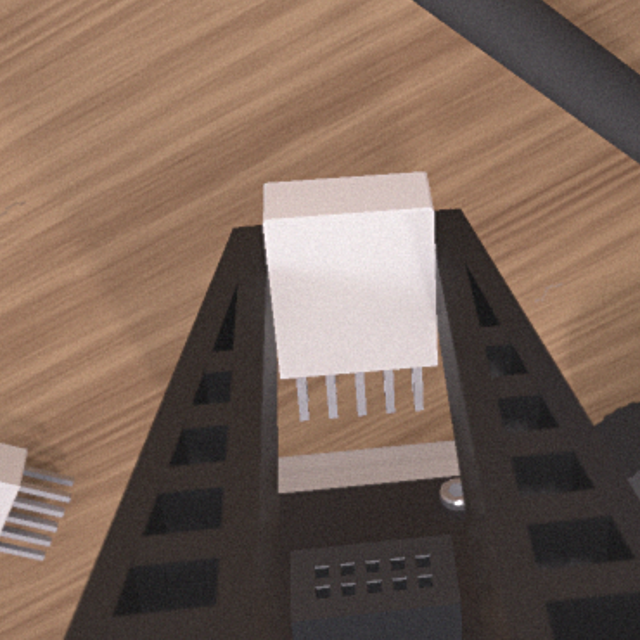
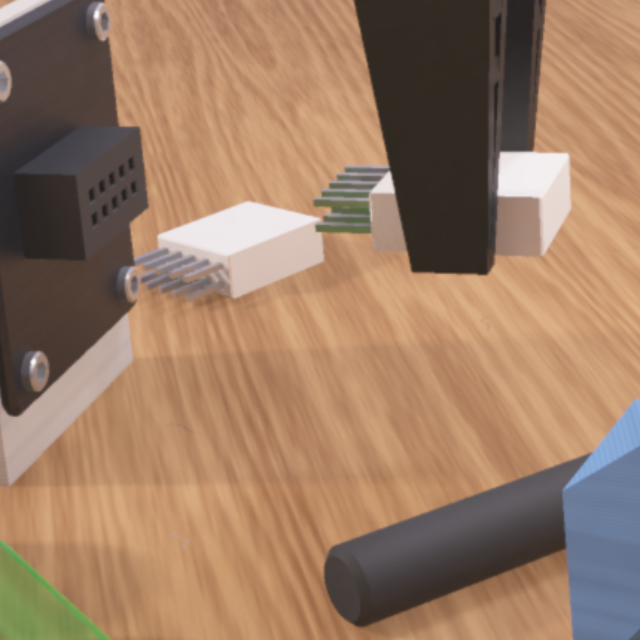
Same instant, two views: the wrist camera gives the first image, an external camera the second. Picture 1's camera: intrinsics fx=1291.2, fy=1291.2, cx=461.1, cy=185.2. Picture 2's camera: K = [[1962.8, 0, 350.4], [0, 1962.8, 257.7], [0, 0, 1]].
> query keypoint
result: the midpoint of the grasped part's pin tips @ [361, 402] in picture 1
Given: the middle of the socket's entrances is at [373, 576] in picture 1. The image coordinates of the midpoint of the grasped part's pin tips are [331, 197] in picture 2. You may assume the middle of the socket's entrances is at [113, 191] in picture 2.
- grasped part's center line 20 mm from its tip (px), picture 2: [475, 201]
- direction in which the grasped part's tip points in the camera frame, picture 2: [-0.96, -0.04, 0.29]
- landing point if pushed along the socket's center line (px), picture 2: [113, 192]
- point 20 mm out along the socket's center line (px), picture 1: [365, 471]
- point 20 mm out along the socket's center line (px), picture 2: [249, 195]
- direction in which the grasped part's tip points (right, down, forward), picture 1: [0.01, 0.84, 0.54]
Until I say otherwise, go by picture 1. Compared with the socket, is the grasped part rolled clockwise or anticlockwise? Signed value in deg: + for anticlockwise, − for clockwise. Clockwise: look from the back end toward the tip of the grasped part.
0
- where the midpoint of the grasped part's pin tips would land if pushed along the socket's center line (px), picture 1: [374, 576]
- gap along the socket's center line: 31.8 mm
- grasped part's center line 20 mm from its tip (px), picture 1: [352, 273]
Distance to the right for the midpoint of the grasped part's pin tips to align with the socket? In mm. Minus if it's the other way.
-0.1
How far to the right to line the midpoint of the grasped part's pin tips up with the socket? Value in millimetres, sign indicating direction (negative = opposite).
-0.1
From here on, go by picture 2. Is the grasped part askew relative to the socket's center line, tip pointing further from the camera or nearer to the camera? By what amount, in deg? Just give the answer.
0°
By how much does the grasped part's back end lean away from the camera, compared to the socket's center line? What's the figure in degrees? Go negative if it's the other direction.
0
